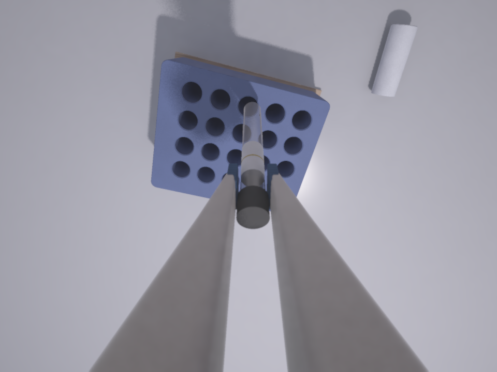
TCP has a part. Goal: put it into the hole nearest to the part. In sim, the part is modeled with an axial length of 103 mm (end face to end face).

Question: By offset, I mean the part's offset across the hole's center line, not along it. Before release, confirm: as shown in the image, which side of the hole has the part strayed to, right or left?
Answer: Right
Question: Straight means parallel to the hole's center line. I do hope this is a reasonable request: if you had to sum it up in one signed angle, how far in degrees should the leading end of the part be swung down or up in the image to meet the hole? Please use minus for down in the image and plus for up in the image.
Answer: -15°
